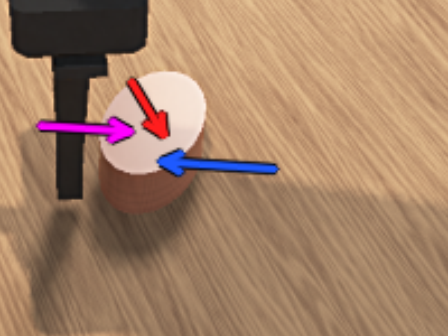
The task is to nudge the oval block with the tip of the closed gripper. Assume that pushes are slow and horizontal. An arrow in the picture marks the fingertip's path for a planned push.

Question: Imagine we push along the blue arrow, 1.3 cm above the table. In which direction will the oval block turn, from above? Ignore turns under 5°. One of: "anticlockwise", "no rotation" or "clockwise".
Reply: clockwise
